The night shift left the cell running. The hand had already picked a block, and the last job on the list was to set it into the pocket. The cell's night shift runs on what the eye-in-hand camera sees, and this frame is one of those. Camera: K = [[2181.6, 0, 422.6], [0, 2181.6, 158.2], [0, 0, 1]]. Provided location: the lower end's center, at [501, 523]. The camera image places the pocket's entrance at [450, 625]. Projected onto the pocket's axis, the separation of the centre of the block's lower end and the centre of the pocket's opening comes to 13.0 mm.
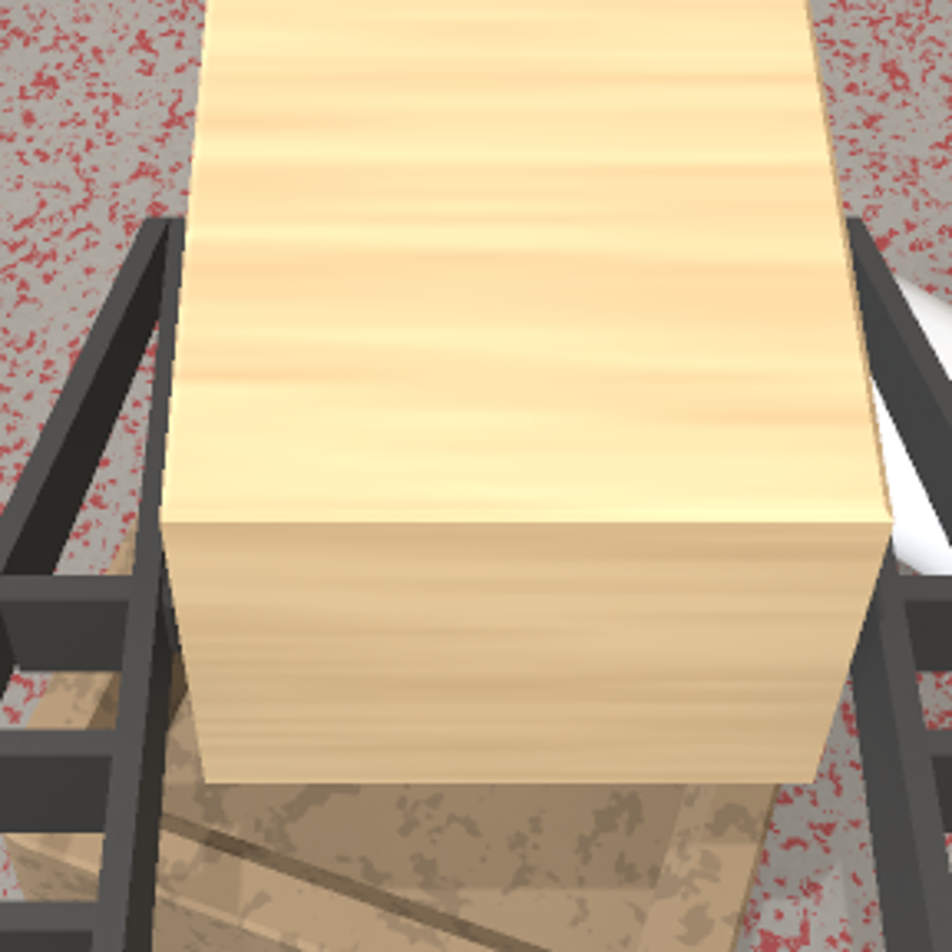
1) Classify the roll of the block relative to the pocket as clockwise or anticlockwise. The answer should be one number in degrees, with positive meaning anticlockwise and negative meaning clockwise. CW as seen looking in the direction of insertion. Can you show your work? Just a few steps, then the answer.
Across its lower end, its midline runs from [230, 523] to [772, 523]
Matched to the pocket, that would run from [252, 444] to [765, 606]
So it's rolled about 20° anticlockwise
Answer: 20
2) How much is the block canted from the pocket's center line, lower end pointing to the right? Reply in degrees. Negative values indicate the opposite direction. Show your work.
Lower end at [501, 523]
30 mm back along its center line: [516, 231]
If it were straight, that would be at [516, 231]
The difference has a component of 0.0 px to the left
At about 18.56 px/mm, that's 0.0 / 18.56 = 0.0 mm
Its tail end leans asin(0.0 / 30) = 0° that way
Answer: 0
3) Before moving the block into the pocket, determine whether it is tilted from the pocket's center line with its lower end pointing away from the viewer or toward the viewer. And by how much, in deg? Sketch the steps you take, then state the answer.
If it were straight, the block would be seen about 31° from end-on
It's seen about 31° from end-on
Its tail end leans 31 - 31 = 0°
Answer: 0°
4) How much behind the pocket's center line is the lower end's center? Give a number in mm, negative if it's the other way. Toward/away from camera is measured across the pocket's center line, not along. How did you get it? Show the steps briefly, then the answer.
Lower end at [501, 523], pocket at [450, 625]
Gap along the axis ≈ 13.0 mm
Pushed straight in, it lands at [496, 622]
Its miss has a component of 5.0 px away from the viewer
Scale that way ≈ 13.03 px/mm
Offset = 5.0 / 13.03 = 0.4 mm
Answer: 0.4
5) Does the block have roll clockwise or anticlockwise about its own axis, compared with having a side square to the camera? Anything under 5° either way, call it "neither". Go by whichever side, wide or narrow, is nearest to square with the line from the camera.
neither
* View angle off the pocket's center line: 29°
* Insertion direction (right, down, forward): [0.00, 0.65, 0.76]
